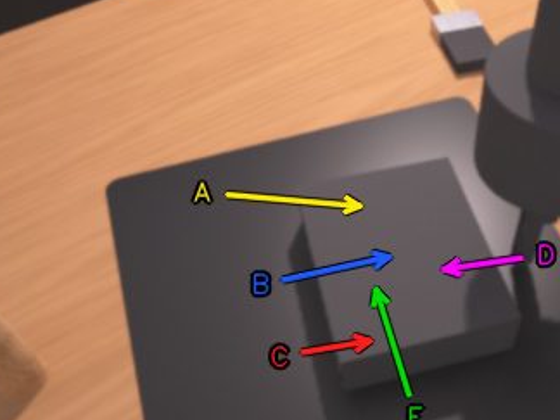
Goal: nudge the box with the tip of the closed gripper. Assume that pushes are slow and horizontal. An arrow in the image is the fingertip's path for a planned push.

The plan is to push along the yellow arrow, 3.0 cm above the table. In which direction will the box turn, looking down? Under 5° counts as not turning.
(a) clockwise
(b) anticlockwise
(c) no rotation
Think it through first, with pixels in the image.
The push goes from [227, 194] to [359, 206].
In the image, it goes mostly right.
The center of mass is at [400, 264]. Projected to the push's height, it's at [400, 253].
The push's line passes above the center of mass.
Pushing right, above the center of mass, turns it clockwise.
Answer: a
